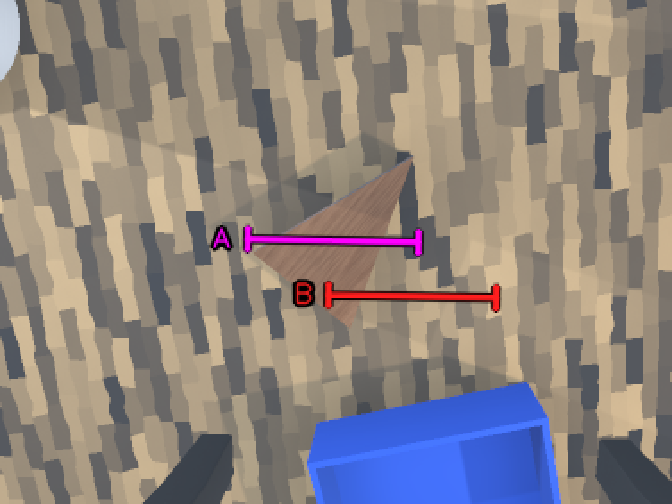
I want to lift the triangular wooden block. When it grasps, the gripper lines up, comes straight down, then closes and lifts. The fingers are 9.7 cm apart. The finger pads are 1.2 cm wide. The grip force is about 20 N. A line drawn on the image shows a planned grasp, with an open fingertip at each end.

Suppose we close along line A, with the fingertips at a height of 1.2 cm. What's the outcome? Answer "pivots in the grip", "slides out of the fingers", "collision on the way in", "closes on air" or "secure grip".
secure grip
